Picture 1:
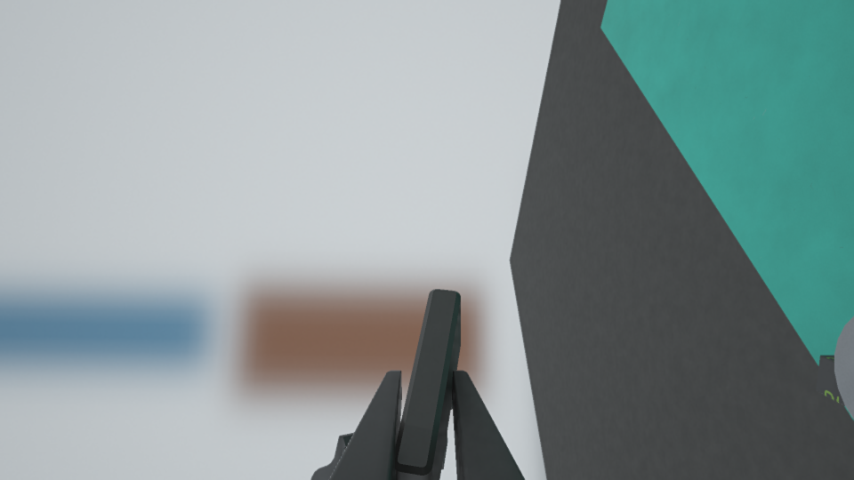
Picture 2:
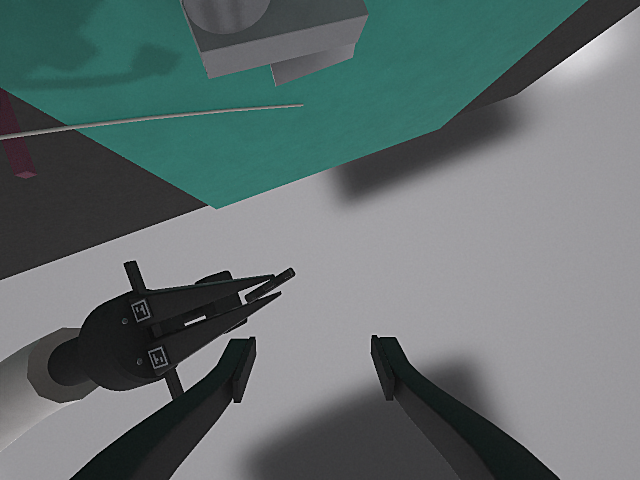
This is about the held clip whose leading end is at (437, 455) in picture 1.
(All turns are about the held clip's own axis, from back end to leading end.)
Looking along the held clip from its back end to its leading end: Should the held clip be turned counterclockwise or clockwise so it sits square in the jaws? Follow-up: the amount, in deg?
10° counterclockwise
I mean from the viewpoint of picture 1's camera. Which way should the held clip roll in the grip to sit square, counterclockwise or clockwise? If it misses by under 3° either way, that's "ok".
counterclockwise
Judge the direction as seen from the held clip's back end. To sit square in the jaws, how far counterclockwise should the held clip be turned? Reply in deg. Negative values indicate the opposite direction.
10
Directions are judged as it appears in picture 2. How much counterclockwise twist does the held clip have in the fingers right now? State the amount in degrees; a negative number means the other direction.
10
